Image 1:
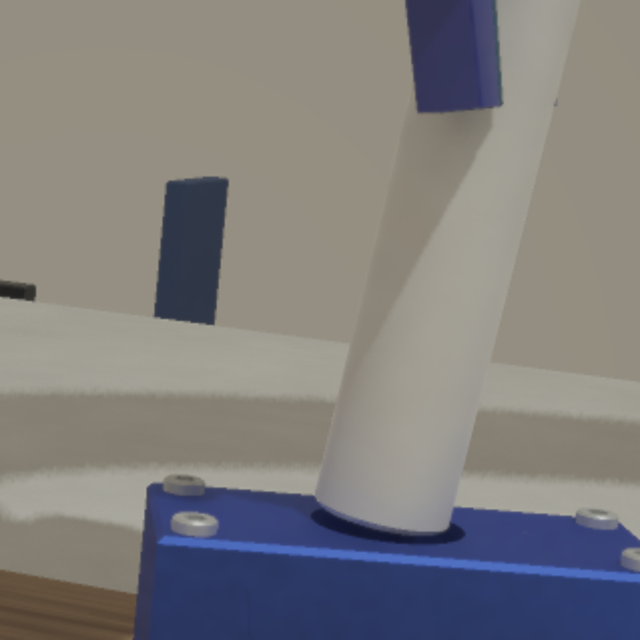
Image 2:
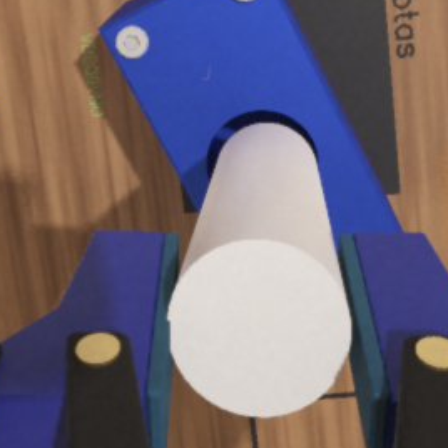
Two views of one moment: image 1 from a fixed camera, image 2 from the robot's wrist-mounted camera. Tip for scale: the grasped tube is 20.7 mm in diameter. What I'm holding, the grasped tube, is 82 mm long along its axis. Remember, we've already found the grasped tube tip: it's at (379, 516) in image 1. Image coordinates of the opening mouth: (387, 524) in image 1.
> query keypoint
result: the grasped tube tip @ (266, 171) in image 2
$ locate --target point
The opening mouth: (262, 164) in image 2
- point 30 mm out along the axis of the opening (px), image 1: (410, 329)
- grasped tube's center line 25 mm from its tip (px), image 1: (418, 357)
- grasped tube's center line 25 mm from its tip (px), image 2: (265, 201)
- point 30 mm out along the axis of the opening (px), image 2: (265, 219)
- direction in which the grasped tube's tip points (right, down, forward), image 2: [0.10, -0.08, 0.99]
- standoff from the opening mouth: 1.3 mm
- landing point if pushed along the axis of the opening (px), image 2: (266, 169)
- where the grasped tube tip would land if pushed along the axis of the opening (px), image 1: (378, 524)
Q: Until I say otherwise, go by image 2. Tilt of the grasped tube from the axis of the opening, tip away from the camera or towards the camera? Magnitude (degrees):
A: 6.6° away
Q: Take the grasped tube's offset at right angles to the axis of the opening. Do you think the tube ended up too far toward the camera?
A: No
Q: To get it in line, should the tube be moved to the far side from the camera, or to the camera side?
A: To the camera side, 1.2 mm.
